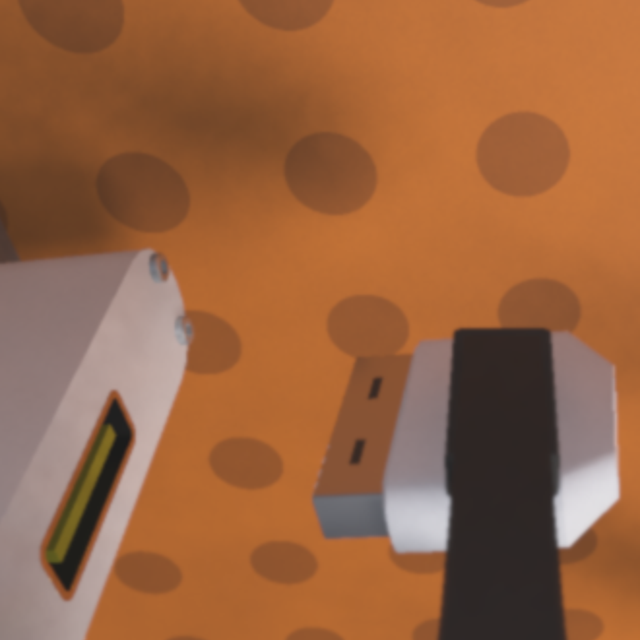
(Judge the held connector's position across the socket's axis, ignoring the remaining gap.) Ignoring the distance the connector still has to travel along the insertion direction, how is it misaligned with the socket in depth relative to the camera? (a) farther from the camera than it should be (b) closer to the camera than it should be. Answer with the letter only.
b
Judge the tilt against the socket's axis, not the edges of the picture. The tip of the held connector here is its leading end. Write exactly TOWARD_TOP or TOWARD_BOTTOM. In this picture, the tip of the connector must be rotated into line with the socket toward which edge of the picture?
TOWARD_BOTTOM
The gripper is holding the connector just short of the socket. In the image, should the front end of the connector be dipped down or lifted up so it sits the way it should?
down
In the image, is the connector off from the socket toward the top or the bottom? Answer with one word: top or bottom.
top
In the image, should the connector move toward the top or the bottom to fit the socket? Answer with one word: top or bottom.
bottom
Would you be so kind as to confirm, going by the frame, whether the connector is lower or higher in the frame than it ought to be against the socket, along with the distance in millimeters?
Higher, 3 mm
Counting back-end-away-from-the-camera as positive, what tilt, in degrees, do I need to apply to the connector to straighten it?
3.5 degrees
